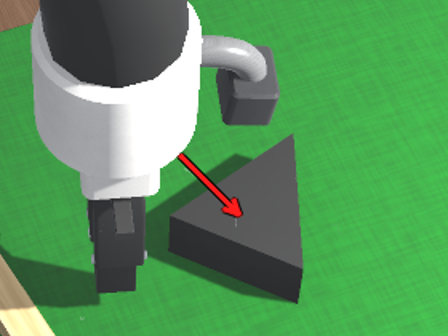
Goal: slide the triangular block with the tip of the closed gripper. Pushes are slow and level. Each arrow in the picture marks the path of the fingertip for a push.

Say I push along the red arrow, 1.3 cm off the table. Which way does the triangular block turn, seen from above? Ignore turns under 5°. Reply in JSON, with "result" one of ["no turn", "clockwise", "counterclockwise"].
{"result": "no turn"}
